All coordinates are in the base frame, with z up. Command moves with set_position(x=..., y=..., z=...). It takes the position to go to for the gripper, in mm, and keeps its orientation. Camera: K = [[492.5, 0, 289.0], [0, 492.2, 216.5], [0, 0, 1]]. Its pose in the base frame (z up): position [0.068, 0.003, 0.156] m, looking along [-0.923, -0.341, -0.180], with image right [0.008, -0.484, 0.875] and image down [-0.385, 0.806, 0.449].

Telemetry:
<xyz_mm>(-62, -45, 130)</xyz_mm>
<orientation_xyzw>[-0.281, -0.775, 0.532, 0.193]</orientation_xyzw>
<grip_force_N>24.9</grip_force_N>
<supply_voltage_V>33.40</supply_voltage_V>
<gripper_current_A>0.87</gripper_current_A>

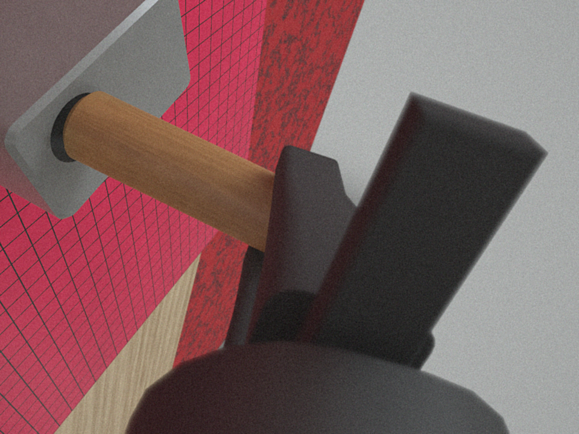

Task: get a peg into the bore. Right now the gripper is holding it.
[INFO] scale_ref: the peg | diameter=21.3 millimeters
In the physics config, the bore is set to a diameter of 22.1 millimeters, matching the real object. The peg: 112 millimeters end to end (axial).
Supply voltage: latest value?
33.40 V
